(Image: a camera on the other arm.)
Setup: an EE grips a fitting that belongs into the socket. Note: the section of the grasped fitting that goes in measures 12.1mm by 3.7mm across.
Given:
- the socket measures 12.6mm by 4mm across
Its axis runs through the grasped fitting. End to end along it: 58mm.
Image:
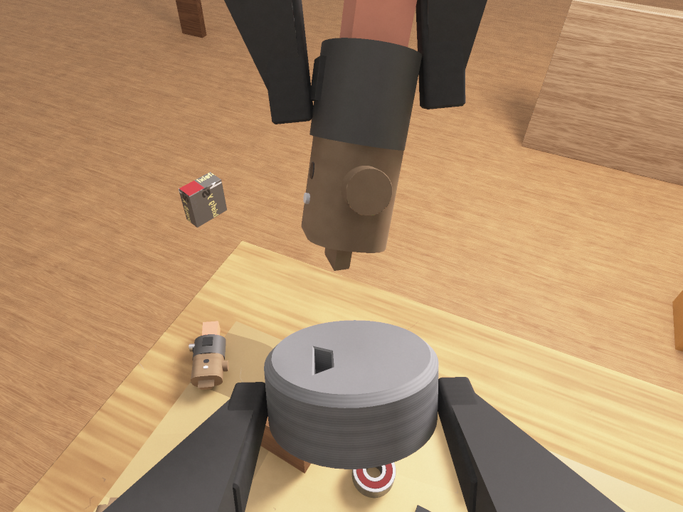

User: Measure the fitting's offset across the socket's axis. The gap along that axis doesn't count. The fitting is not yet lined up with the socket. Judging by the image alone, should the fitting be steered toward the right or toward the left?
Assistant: Toward the left
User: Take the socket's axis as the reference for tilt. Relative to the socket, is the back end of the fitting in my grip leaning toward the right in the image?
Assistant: Yes
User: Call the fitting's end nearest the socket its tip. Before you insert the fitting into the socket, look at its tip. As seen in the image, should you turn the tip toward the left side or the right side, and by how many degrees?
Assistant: The right side, 11 degrees
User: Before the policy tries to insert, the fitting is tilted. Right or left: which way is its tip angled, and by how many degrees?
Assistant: Left, 11 degrees
